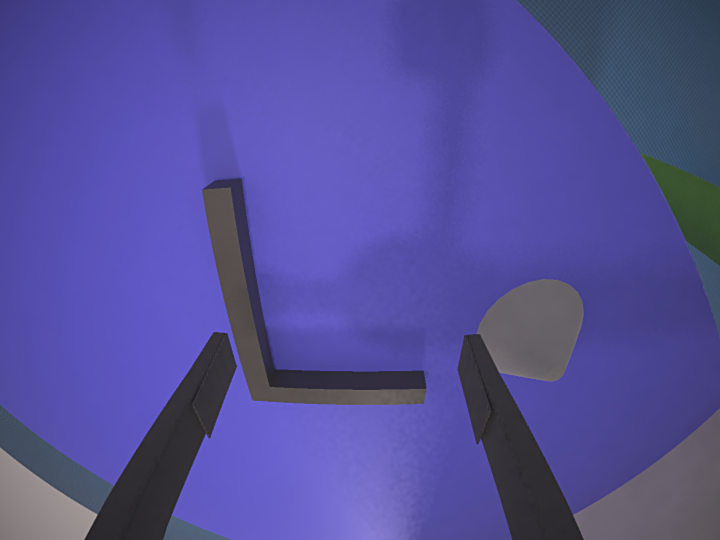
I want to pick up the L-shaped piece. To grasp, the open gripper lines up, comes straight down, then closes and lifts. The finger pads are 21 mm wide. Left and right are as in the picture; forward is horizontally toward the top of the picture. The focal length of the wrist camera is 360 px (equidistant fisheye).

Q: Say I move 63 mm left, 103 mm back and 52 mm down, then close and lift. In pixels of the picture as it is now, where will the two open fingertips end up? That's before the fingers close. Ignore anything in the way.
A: (206, 399) and (338, 408)

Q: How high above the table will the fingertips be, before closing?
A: 6 mm

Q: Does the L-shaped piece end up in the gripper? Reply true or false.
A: false

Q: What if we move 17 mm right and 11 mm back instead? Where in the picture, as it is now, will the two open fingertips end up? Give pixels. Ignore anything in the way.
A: (269, 369) and (489, 368)

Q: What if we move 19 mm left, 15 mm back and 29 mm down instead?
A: (222, 333) and (410, 337)

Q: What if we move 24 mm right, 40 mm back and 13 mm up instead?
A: (288, 428) and (495, 425)

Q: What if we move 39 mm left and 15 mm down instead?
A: (173, 326) and (373, 333)
